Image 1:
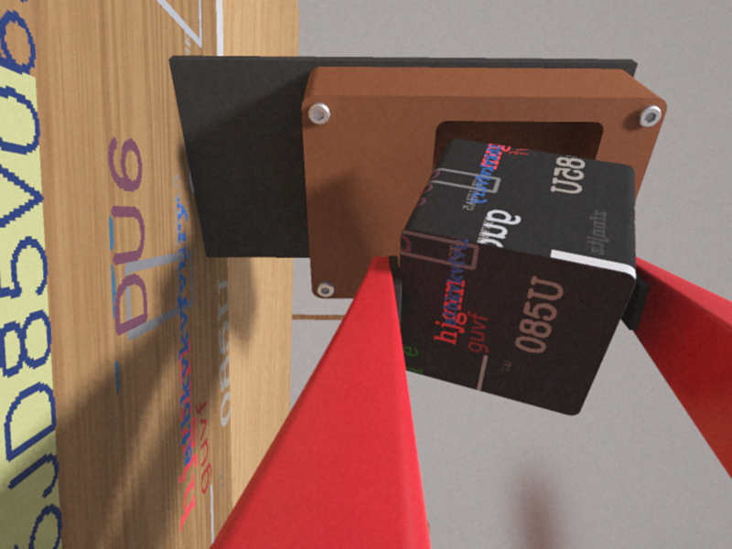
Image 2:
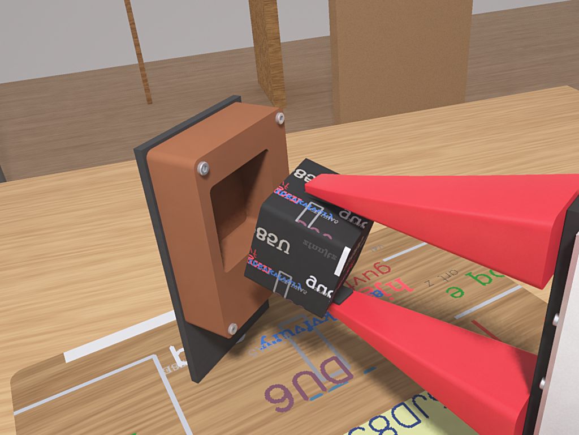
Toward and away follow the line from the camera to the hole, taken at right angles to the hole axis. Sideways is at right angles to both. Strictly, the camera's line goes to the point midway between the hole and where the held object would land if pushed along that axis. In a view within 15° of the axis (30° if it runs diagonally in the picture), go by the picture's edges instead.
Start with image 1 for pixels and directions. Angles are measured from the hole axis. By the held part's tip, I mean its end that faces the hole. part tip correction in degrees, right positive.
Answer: -20
